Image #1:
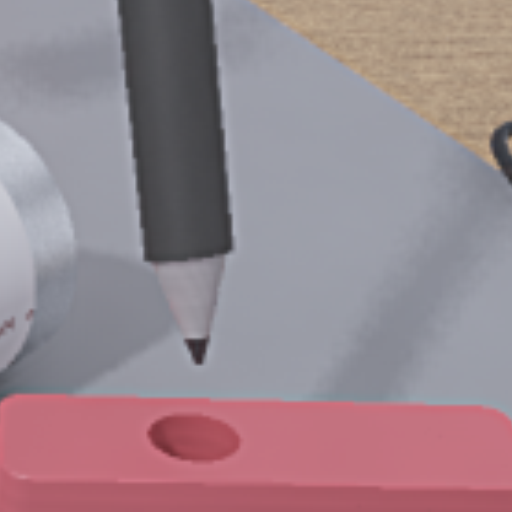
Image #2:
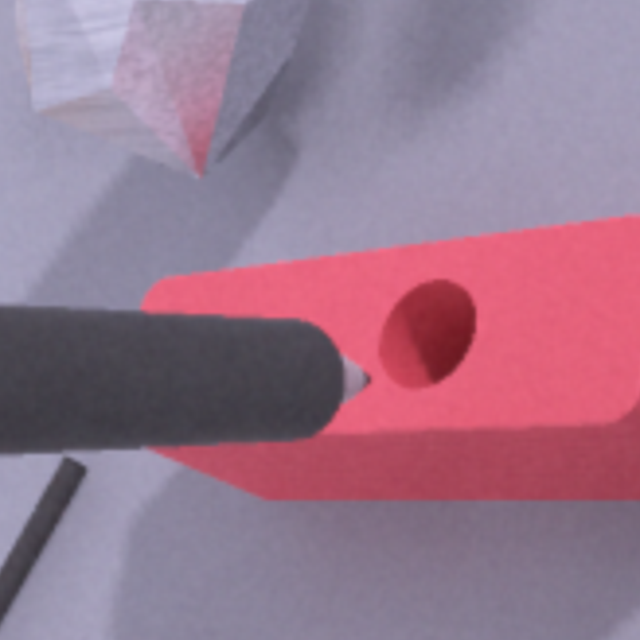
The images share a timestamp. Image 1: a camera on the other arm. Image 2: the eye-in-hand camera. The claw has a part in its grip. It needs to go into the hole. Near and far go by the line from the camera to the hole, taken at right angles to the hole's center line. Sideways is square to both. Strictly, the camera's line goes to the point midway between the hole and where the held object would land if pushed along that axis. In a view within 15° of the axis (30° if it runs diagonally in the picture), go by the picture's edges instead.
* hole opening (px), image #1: [194, 437]
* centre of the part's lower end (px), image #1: [199, 363]
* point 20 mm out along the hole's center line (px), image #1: [209, 324]
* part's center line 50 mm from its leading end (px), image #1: [168, 38]
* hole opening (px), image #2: [426, 333]
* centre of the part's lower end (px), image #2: [367, 379]
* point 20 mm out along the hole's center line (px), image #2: [327, 277]
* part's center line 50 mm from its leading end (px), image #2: [119, 379]
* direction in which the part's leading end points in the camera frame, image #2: [0.64, 0.00, 0.77]
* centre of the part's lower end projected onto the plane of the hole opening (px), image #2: [408, 401]
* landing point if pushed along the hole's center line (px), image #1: [193, 409]

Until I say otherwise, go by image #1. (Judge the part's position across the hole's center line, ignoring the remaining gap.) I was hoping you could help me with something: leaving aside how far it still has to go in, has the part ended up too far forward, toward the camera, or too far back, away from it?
back

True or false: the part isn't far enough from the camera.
False

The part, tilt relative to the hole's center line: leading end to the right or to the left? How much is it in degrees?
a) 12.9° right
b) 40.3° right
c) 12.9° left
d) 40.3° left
a

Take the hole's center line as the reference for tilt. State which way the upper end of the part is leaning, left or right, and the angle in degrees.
Left, 12.9 degrees

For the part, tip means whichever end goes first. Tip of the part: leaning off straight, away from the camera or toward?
Toward

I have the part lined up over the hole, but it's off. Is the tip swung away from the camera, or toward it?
Toward the camera.
